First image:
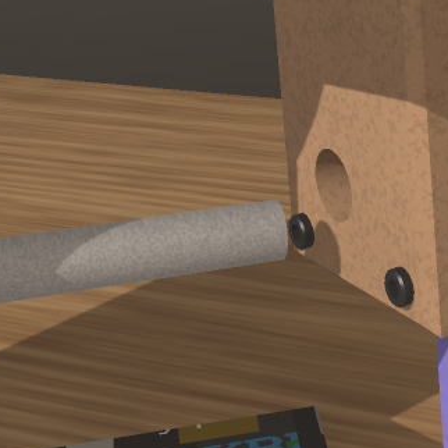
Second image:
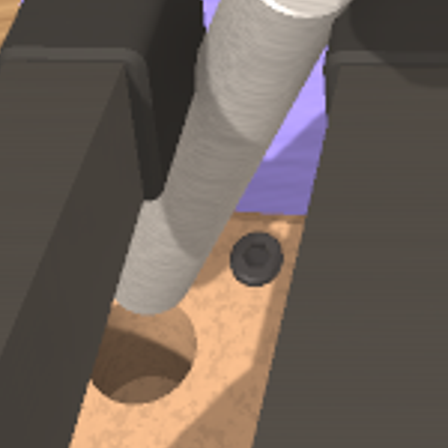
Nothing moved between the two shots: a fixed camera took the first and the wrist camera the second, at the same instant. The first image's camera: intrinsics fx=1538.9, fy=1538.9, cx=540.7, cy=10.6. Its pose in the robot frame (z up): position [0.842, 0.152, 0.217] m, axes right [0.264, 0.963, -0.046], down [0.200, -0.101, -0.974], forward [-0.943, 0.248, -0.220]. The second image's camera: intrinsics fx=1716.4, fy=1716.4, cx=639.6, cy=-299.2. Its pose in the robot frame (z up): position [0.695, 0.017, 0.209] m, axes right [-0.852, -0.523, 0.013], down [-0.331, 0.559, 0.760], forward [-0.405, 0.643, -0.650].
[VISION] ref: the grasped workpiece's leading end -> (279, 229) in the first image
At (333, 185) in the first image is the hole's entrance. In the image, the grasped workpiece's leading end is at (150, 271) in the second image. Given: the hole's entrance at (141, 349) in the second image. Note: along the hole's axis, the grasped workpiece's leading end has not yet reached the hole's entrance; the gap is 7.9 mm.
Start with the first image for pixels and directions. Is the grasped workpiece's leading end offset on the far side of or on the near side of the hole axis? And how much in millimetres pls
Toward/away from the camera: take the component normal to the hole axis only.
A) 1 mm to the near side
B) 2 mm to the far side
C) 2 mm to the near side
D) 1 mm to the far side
B

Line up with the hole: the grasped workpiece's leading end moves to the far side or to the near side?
Near side

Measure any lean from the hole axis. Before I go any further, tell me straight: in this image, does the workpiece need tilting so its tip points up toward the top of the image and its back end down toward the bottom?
Yes

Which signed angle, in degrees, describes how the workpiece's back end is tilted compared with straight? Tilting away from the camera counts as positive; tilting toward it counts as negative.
+9°

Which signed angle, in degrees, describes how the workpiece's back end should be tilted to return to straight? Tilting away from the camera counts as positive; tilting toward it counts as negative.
-9°
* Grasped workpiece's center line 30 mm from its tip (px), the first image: (33, 265)
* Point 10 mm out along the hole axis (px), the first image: (263, 203)
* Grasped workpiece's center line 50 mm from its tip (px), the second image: (270, 29)
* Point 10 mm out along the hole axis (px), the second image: (137, 307)
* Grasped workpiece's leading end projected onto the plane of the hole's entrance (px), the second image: (152, 304)
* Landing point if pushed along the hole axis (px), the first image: (334, 214)

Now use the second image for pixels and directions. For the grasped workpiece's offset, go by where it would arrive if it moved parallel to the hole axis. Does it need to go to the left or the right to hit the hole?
left

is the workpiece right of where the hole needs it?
yes
